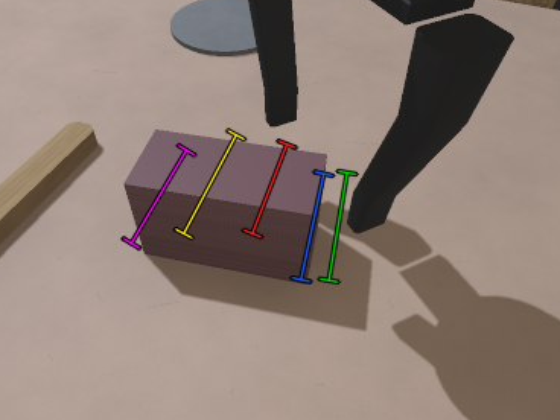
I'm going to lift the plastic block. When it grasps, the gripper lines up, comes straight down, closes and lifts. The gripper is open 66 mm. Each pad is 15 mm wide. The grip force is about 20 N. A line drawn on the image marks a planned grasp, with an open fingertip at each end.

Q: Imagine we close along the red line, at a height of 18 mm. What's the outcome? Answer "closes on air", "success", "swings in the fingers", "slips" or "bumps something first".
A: bumps something first
